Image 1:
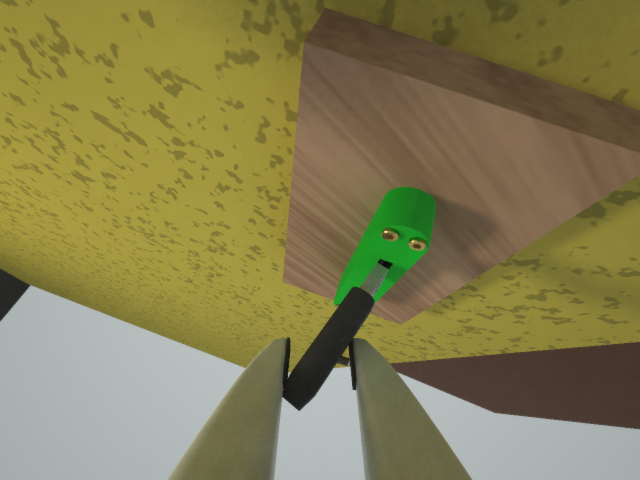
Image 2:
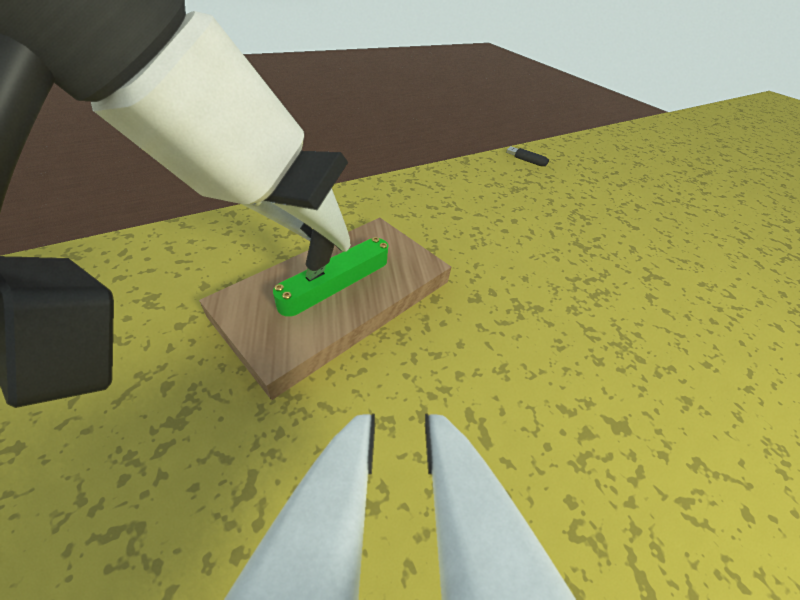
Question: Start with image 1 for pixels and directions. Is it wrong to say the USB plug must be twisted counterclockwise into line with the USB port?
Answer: Yes
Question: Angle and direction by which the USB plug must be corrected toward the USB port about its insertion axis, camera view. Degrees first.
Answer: 8° clockwise
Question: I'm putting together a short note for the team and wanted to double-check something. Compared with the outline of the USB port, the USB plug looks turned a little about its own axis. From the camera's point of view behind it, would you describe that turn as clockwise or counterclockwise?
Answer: Counterclockwise
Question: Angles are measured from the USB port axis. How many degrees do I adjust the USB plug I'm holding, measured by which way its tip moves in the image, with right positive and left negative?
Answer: -18°
